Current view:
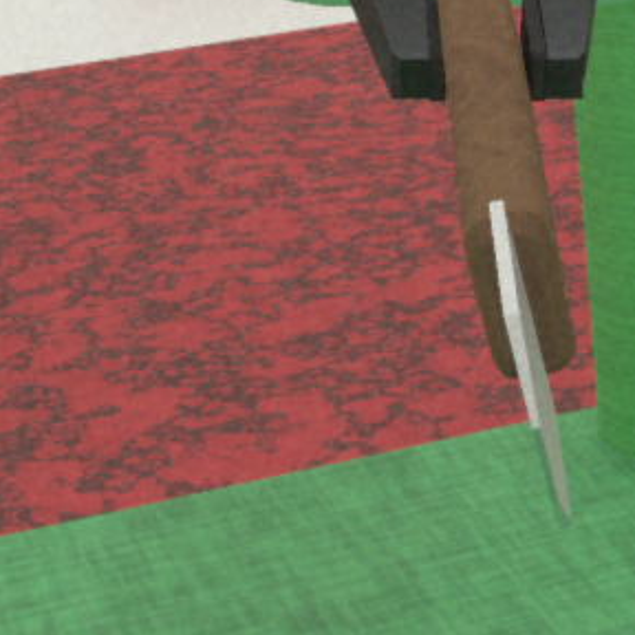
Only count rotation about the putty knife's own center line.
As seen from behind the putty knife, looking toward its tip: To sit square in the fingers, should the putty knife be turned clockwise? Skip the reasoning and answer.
No

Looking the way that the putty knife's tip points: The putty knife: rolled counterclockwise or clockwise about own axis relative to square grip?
Clockwise

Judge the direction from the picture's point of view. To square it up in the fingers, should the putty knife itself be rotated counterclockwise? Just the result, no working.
No
